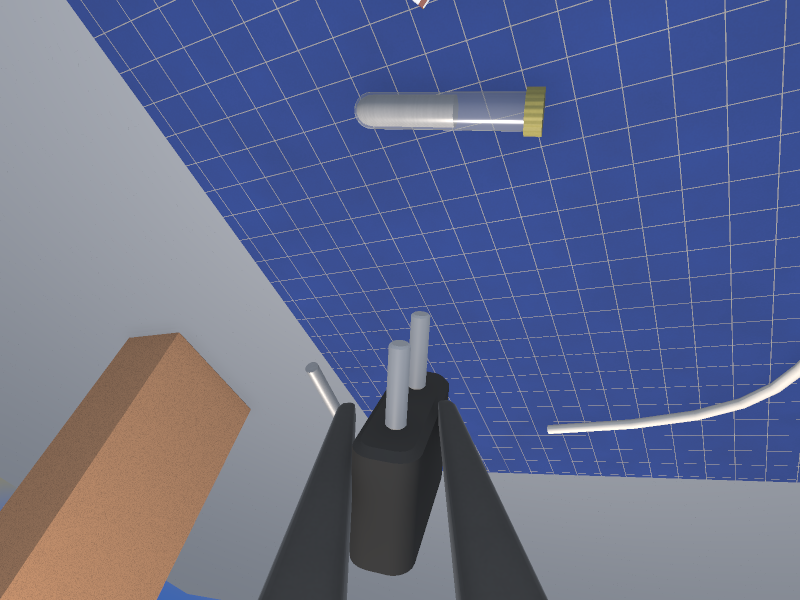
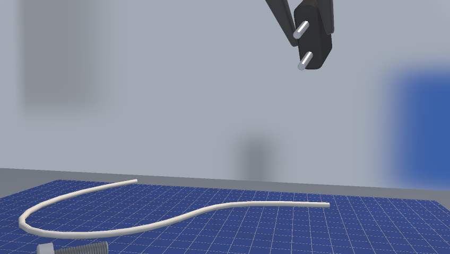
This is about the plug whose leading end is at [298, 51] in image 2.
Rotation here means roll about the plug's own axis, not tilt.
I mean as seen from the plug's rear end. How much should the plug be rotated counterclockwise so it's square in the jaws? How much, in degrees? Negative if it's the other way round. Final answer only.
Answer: -15.3

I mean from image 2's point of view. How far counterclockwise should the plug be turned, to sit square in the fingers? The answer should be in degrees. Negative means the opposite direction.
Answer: 15.3

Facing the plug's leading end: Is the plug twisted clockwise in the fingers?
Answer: yes

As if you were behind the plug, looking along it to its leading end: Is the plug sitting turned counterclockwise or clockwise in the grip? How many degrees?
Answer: counterclockwise, 15.3°
